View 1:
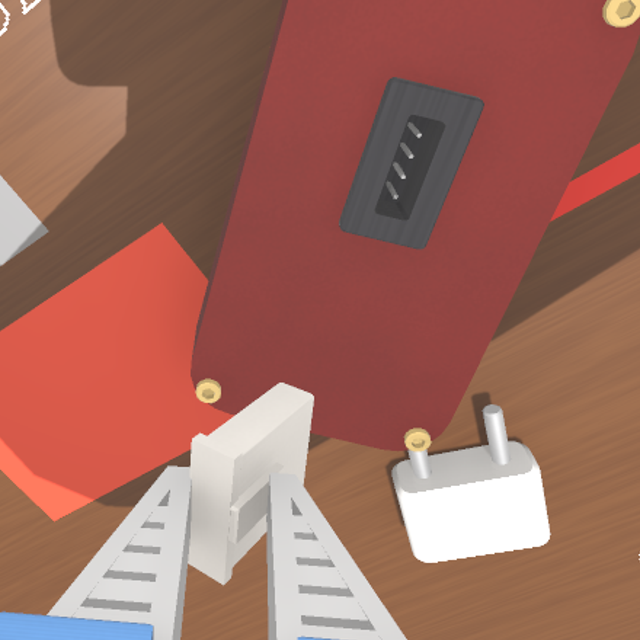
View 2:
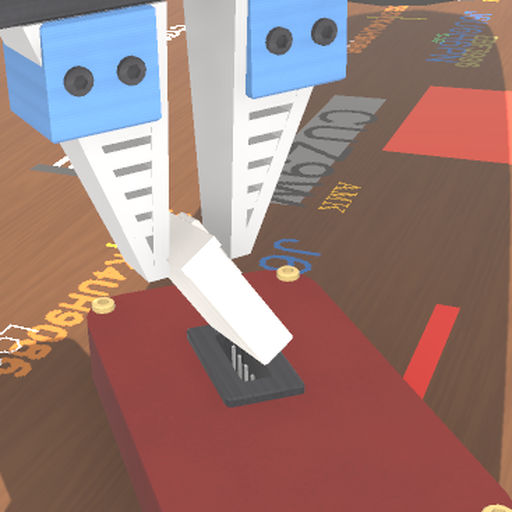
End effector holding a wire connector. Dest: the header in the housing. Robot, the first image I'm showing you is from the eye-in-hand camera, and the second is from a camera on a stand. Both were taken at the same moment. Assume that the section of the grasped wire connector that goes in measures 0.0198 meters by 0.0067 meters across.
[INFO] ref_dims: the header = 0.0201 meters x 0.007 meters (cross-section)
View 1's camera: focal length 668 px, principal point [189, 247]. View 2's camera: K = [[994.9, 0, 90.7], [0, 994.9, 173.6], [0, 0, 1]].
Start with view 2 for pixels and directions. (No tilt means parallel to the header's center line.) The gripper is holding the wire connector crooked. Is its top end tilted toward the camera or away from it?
toward

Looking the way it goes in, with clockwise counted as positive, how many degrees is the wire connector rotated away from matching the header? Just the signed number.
-12

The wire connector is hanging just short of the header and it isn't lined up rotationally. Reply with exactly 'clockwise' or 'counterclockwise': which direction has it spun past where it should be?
counterclockwise

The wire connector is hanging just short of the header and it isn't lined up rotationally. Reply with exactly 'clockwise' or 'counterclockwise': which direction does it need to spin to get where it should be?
clockwise

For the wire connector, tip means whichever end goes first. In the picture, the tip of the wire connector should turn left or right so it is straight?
left

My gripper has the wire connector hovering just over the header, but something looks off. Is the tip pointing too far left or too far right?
Too far right.

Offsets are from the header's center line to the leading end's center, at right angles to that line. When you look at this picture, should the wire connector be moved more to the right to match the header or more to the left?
left

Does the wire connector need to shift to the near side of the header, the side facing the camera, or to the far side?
far

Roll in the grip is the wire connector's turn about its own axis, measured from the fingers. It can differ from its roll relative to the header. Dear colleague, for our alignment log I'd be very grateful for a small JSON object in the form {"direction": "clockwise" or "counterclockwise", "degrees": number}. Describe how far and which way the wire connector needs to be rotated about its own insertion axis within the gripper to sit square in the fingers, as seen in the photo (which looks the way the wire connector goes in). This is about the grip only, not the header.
{"direction": "counterclockwise", "degrees": 3}

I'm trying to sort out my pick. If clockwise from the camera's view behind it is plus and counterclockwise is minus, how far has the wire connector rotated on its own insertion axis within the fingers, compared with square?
3°

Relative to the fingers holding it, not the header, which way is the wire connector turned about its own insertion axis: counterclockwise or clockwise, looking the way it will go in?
Clockwise
